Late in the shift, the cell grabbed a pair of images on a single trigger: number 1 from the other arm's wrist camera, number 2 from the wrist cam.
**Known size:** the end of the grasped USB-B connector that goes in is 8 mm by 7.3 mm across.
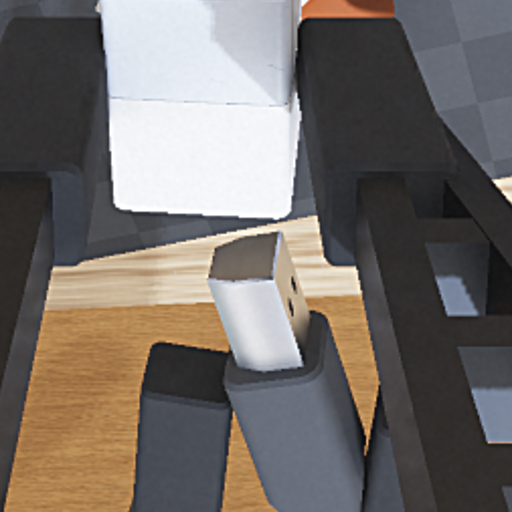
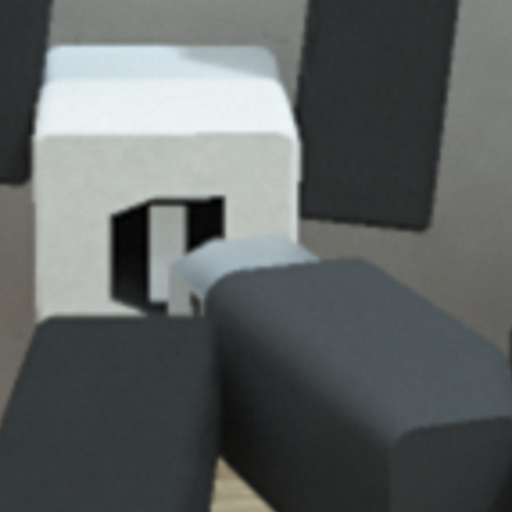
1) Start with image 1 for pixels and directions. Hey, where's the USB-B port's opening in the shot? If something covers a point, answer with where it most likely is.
(211, 161)
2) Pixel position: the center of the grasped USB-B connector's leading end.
(243, 257)
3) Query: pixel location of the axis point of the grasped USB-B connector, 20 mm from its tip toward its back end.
(294, 402)
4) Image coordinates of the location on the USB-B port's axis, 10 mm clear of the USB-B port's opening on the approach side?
(213, 239)
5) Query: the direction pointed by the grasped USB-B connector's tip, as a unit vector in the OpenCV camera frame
[-0.29, -0.87, -0.40]
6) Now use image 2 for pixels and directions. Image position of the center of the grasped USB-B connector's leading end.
(225, 302)
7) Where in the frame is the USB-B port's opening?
(167, 257)
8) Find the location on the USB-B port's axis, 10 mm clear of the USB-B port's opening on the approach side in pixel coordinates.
(171, 305)
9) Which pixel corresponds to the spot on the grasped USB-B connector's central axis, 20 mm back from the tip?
(343, 399)
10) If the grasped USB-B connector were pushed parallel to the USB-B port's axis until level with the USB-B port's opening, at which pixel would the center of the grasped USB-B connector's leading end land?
(217, 246)
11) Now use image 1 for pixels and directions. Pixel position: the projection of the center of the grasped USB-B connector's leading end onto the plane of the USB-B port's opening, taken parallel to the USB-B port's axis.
(242, 167)
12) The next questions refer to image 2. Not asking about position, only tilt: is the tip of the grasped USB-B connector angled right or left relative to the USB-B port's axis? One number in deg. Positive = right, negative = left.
-15.8
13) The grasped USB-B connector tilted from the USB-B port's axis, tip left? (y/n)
yes
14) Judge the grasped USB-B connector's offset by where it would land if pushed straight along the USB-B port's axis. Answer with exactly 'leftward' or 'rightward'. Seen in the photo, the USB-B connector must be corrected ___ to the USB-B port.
leftward
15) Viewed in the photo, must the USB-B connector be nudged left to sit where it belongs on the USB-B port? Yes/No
Yes
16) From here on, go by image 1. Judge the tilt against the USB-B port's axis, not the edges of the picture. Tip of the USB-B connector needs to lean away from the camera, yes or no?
No
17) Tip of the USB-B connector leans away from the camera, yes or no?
Yes
